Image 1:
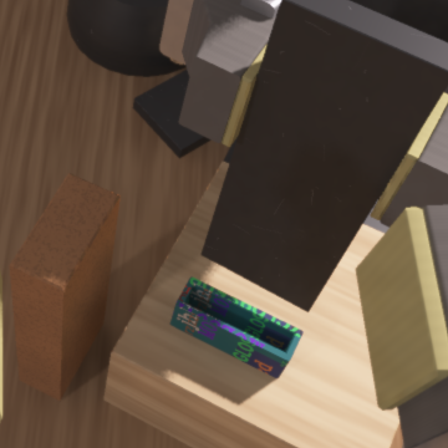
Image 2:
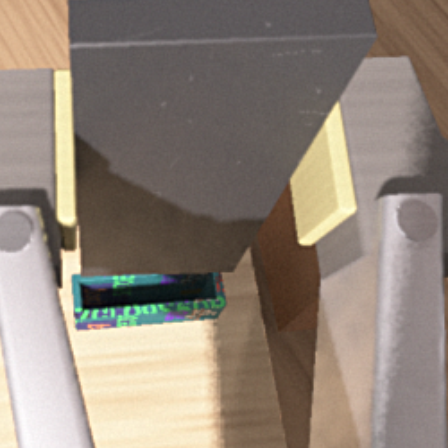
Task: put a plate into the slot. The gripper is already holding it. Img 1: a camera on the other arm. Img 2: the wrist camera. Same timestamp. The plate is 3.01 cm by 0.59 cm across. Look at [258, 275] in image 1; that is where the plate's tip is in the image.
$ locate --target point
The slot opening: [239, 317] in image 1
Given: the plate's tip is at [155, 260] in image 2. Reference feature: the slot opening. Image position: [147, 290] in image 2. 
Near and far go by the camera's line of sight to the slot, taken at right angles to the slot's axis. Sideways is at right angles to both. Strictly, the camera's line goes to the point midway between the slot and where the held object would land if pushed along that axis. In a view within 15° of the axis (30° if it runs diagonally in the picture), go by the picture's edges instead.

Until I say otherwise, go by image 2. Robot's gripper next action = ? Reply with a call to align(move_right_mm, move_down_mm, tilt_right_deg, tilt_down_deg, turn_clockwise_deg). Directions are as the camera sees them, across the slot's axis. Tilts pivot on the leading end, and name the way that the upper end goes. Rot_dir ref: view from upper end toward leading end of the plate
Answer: align(0.0, -0.1, 0, 0, -3)
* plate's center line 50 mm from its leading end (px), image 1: [311, 158]
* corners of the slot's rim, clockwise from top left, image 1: [194, 284], [294, 333], [285, 352], [184, 302]
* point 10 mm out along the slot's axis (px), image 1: [246, 301]
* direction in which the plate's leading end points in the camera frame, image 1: [-0.01, 0.48, 0.88]
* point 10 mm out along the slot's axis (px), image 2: [150, 278]
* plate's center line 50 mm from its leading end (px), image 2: [181, 162]
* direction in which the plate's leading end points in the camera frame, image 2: [0.02, 0.45, 0.89]
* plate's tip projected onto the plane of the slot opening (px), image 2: [147, 290]
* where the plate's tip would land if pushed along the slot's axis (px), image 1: [239, 317]
